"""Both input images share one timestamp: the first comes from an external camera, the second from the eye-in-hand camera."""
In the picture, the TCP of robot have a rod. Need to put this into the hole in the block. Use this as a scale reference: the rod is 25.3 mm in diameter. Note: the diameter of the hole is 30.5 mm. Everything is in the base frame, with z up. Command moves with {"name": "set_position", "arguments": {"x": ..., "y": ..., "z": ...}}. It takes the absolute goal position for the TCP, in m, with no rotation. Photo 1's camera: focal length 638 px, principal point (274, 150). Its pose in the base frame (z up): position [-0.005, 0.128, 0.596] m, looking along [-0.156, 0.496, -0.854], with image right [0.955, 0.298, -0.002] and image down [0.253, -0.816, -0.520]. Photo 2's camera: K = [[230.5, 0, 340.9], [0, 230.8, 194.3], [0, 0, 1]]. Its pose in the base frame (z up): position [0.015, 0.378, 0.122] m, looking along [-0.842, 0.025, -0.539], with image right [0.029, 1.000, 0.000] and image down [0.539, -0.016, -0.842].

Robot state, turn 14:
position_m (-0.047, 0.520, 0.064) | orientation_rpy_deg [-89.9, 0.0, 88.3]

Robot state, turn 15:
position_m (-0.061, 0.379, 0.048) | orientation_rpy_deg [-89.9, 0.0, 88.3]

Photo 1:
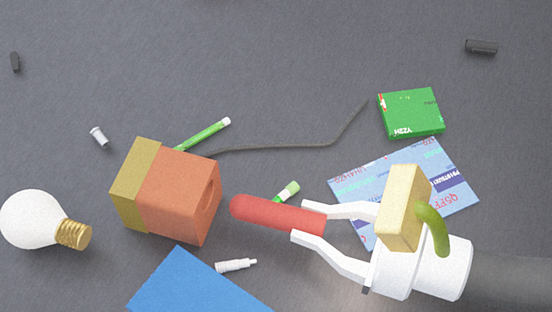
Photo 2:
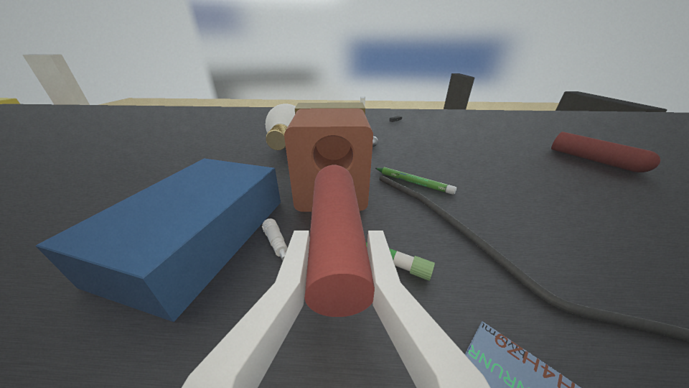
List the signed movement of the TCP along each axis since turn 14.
(-0.014, -0.141, -0.016)

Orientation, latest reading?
[-89.9, 0.0, 88.3]

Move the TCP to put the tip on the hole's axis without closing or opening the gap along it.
{"name": "set_position", "arguments": {"x": -0.061, "y": 0.379, "z": 0.053}}
